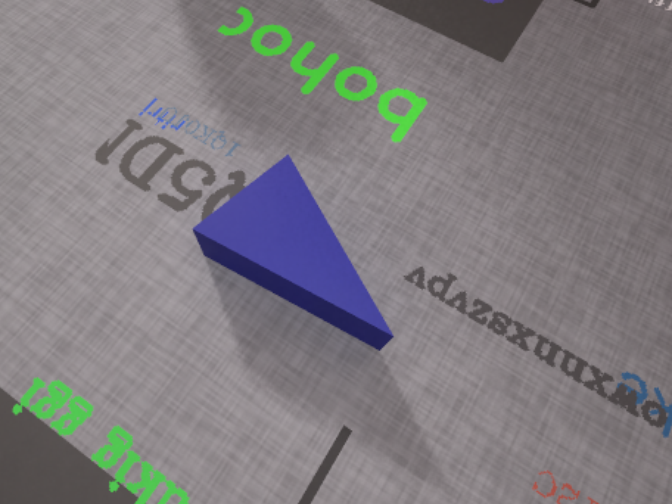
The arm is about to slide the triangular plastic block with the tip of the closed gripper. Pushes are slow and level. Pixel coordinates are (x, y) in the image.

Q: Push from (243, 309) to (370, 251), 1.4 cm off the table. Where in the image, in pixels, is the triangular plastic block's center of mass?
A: (288, 248)

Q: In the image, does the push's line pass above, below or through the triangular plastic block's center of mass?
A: Below it

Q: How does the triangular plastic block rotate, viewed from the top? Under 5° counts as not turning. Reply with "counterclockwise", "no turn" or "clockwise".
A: counterclockwise
